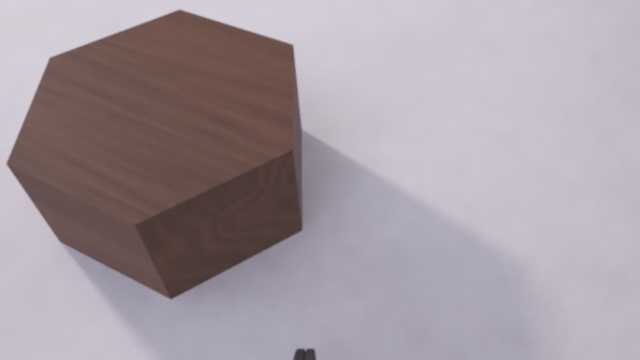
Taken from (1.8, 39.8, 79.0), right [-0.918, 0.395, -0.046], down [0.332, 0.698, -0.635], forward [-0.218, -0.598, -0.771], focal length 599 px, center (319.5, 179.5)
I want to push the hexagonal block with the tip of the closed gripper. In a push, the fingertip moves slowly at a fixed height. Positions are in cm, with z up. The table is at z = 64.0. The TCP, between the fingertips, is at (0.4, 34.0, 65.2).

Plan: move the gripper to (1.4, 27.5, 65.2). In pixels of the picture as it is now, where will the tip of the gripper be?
(194, 180)

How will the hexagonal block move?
It slides along with almost no turn.

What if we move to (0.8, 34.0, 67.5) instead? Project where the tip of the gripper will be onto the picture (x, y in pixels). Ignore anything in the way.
(279, 319)

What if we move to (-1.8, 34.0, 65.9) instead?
(388, 307)

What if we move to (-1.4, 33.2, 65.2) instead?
(358, 300)

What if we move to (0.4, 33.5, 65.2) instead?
(298, 338)

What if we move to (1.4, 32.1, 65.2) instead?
(240, 308)

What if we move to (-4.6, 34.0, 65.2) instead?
(482, 280)

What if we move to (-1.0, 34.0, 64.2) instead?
(358, 349)
